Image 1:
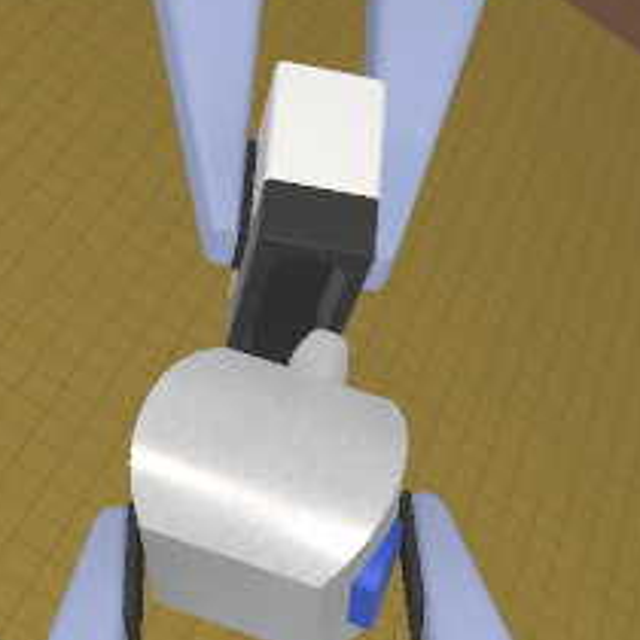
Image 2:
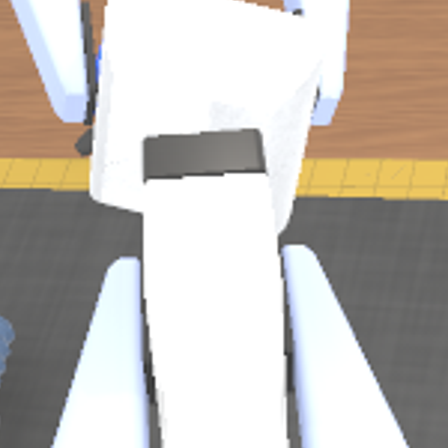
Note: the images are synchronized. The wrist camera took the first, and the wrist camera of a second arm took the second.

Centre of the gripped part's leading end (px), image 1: (327, 371)
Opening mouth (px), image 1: (294, 312)
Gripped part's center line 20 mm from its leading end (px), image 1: (267, 512)
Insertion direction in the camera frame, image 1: [0.06, -0.88, 0.46]
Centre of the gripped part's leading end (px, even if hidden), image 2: (168, 193)
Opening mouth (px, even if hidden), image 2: (209, 230)
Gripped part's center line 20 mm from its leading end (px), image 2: (206, 105)
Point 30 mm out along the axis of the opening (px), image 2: (198, 91)
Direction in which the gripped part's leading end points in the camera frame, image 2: [-0.18, 0.60, -0.78]
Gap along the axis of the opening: 8 mm
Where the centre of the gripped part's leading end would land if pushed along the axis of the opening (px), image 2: (170, 231)
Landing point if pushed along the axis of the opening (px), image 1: (331, 317)

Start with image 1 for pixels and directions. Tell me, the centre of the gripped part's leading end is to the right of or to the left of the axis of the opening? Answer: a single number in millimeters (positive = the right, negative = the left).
5

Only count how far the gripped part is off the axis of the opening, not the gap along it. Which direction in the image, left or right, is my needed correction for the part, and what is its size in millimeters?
Left, 5 mm

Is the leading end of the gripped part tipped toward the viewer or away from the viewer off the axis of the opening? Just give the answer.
Away

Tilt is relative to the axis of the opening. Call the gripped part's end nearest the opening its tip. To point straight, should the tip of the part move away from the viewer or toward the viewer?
toward

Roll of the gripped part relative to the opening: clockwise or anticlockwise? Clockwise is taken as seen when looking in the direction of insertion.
Anticlockwise

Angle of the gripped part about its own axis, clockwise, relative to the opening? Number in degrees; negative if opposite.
-11

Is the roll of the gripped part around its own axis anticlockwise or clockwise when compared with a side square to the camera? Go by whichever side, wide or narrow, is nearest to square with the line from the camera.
Anticlockwise

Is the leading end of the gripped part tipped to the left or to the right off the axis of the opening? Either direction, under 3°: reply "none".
Right

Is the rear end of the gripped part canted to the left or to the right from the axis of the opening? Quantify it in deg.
16° left
